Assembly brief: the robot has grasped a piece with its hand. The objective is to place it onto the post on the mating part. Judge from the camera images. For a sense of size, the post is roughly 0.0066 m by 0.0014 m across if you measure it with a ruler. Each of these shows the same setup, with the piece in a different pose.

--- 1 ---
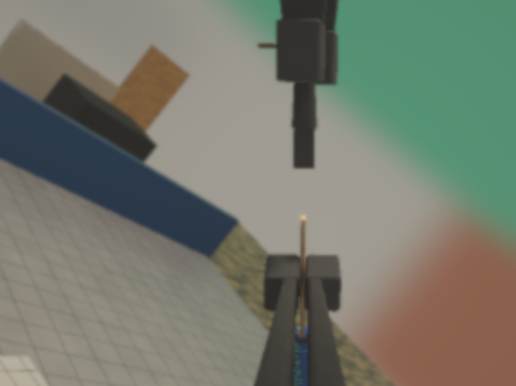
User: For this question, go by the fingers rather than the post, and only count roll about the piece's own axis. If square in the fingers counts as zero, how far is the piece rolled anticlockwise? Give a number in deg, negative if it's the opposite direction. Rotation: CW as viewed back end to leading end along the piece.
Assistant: 12

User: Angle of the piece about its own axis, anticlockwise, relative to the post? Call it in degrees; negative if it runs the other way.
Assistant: 0

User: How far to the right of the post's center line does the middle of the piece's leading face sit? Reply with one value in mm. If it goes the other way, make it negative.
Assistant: 0.1

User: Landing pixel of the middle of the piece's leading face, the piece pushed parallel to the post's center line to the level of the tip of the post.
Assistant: (303, 217)

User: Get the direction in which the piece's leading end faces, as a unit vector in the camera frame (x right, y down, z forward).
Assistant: [-0.01, 0.98, 0.22]

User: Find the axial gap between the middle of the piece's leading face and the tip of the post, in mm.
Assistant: 14.4

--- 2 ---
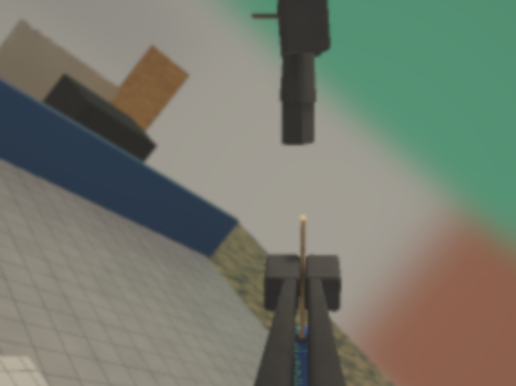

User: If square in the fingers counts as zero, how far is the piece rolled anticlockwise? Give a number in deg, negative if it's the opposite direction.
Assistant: -22

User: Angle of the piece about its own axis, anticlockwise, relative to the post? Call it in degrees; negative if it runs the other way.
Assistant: -19

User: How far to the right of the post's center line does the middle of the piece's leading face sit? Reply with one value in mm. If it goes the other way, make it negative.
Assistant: -1.6

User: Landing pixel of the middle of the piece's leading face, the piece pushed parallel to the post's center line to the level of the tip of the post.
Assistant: (297, 222)

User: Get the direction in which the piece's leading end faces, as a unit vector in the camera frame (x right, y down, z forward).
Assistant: [-0.02, 0.97, 0.22]

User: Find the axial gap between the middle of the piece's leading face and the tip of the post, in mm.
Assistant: 21.3

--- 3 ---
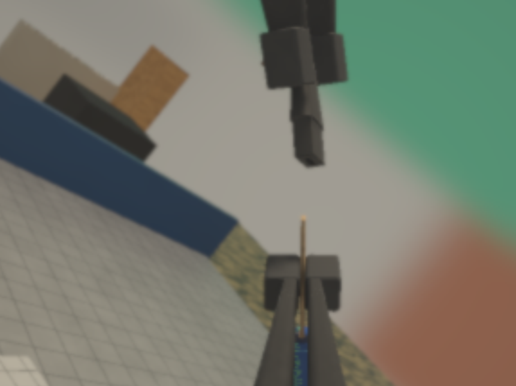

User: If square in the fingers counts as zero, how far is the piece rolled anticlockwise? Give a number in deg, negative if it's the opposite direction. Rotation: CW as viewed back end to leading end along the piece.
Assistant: 9

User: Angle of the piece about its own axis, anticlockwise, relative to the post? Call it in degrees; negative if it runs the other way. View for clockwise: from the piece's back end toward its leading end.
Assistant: -18

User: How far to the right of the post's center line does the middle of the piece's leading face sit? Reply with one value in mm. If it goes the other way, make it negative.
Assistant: 1.8

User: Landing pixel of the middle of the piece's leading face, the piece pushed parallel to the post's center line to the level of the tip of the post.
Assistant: (309, 217)

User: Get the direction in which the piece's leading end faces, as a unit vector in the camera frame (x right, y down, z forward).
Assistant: [0.07, 0.98, -0.19]

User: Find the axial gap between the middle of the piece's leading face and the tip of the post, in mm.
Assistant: 15.9

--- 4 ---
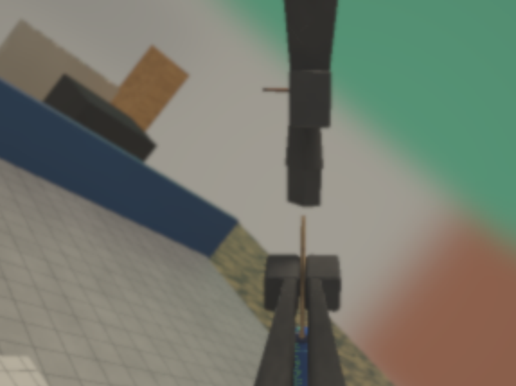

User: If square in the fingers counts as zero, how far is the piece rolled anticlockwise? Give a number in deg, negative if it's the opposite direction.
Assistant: 29

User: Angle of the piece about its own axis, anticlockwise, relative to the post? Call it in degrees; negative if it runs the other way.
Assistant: 29

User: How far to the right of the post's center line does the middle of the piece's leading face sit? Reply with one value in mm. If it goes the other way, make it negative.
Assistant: 0.0

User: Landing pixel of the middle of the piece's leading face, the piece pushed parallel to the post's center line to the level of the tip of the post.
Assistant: (303, 214)

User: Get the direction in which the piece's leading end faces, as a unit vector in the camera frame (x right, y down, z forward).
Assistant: [-0.02, 0.97, 0.22]

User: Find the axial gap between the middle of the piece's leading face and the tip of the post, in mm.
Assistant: 3.0

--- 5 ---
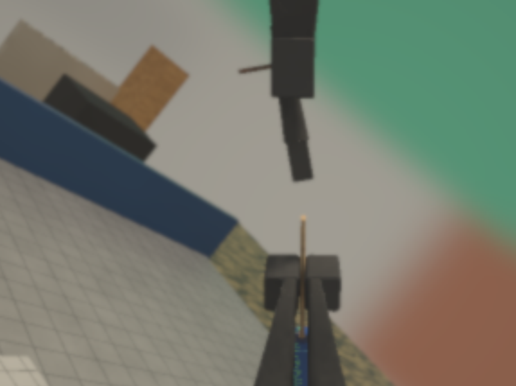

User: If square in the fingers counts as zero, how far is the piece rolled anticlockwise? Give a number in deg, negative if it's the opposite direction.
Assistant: 0

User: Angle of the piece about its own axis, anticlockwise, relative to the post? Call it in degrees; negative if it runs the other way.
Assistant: -2

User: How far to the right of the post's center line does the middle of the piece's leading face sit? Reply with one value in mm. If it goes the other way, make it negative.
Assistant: 0.0

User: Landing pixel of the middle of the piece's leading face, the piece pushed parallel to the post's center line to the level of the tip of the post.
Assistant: (303, 217)

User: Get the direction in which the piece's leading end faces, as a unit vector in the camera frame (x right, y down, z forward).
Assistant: [0.17, 0.98, 0.13]

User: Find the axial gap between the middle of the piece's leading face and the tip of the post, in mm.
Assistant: 10.7

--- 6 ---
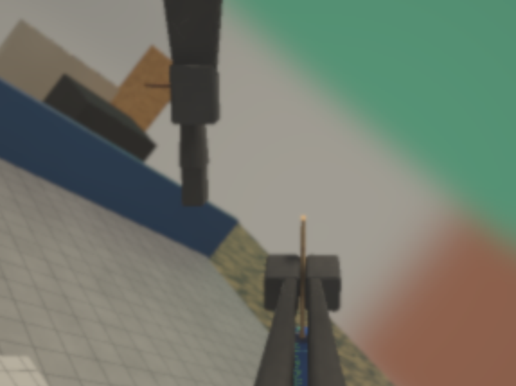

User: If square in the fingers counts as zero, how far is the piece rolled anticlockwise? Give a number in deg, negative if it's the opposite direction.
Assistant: -5

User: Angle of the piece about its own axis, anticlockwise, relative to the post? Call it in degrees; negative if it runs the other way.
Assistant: 1

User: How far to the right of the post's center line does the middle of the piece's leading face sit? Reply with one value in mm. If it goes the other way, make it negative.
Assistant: -30.2

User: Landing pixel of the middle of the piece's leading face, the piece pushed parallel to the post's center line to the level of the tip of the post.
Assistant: (196, 215)

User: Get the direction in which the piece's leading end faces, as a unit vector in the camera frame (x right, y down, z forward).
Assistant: [-0.02, 0.97, 0.23]

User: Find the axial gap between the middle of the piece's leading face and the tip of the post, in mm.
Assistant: 3.6

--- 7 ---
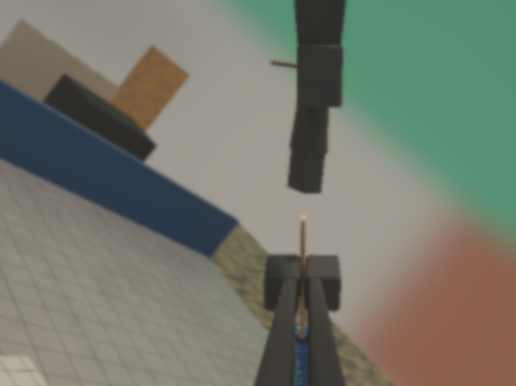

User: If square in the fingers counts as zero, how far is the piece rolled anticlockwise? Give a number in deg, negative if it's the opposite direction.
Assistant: 23

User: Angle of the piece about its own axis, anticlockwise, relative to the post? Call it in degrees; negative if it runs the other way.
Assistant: 24

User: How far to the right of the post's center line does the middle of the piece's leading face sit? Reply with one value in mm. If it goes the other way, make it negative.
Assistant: 0.0

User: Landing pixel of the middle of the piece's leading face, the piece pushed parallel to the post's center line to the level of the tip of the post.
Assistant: (303, 221)

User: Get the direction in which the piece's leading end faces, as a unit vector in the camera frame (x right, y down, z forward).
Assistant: [-0.11, 0.97, 0.20]

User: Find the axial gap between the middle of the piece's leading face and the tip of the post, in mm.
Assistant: 8.5

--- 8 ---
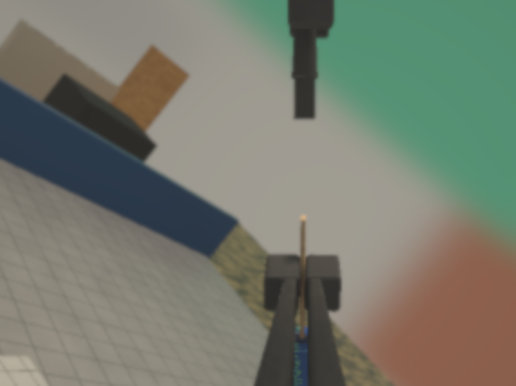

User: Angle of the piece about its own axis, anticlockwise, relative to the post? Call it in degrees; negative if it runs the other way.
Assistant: 0

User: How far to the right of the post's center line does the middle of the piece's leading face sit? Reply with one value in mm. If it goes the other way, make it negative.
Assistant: 0.0

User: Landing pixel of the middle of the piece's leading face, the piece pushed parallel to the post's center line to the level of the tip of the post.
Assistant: (303, 217)

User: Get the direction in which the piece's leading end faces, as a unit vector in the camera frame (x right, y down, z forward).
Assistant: [-0.02, 0.97, 0.22]

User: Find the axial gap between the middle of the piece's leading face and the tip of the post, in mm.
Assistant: 27.5
